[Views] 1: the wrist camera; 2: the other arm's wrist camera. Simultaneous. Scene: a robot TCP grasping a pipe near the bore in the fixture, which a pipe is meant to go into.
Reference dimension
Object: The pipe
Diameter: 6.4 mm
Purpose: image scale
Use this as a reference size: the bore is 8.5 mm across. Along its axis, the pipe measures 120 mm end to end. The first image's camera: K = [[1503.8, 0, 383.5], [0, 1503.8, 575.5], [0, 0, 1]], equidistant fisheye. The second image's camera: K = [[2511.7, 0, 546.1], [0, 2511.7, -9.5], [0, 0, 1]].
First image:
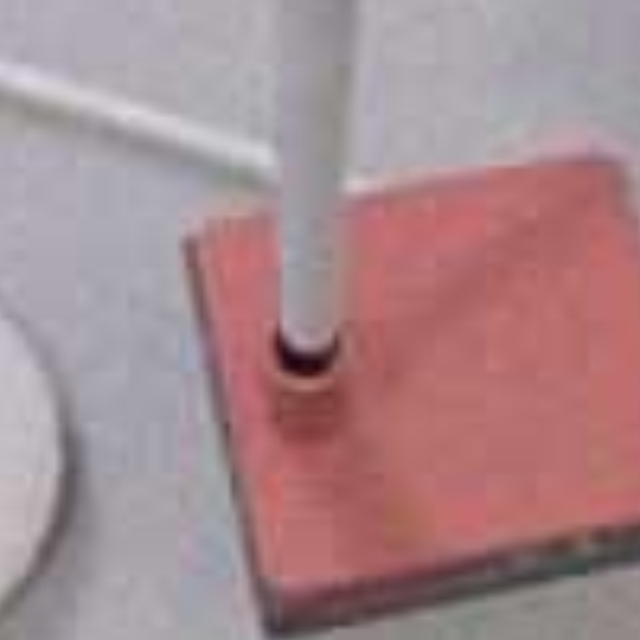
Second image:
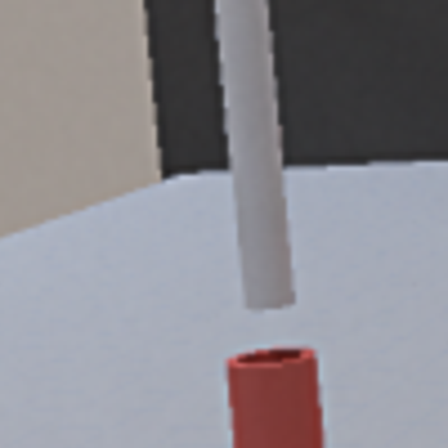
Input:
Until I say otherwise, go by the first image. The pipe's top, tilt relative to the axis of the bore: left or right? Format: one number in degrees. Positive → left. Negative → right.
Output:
0
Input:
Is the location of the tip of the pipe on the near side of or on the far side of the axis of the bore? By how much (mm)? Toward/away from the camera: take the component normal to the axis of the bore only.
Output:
0 mm
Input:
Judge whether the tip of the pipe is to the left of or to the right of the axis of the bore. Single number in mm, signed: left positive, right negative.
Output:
0
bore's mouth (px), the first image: (305, 345)
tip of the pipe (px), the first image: (309, 327)
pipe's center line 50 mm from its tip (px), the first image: (311, 164)
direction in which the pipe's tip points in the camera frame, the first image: [-0.05, 0.13, 0.99]
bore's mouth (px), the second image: (270, 356)
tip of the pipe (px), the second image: (269, 305)
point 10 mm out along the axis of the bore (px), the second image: (263, 277)
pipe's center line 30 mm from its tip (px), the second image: (247, 67)
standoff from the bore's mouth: 6 mm
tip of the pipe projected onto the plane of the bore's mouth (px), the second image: (274, 355)
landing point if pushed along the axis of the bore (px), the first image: (309, 342)
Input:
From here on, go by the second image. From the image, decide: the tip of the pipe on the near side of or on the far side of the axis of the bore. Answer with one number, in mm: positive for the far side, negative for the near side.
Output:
0
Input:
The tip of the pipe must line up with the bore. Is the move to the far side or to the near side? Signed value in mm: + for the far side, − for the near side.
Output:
0
